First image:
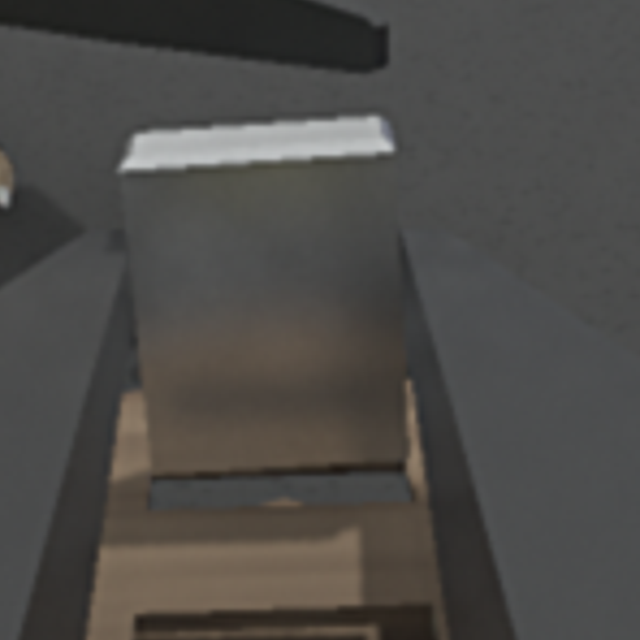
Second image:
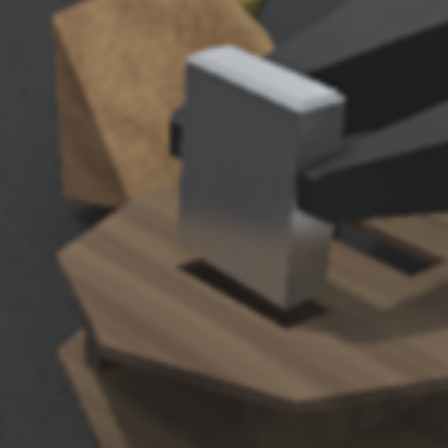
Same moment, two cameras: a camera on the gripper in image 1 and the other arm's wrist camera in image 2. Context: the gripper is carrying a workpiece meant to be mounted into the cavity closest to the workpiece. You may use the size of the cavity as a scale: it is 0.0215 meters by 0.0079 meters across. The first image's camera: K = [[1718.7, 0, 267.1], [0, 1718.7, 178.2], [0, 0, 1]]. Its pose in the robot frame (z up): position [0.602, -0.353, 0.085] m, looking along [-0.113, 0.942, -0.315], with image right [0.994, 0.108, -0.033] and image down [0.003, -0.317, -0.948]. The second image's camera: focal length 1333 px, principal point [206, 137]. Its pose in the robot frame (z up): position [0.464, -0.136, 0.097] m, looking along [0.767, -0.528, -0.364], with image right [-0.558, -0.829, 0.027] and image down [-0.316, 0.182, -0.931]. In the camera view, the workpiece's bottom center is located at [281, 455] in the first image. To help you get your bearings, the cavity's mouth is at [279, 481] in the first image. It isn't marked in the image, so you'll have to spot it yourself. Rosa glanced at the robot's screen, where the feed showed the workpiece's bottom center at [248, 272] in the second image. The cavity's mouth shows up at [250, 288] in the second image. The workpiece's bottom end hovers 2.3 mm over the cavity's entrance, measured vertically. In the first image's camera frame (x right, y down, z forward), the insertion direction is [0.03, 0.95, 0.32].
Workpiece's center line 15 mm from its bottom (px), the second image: [256, 165]
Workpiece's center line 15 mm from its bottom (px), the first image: [268, 285]

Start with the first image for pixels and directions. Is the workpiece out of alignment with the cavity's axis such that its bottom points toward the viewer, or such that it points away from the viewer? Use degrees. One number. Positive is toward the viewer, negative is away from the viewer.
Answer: 0
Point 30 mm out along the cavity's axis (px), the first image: [267, 131]
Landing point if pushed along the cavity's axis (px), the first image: [282, 480]

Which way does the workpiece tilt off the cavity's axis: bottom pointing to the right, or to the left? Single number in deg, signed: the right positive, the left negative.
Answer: 2
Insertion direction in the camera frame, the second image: [-0.03, 0.93, 0.36]

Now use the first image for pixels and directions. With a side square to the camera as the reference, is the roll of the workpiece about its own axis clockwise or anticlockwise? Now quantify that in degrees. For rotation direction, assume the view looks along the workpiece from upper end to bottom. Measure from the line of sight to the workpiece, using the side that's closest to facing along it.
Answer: 2° clockwise
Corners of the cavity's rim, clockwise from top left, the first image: [151, 463], [405, 454], [414, 500], [145, 510]
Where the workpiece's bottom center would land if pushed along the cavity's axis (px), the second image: [248, 287]
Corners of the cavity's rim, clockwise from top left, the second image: [174, 266], [219, 250], [331, 310], [286, 330]
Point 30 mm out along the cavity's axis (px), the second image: [260, 67]
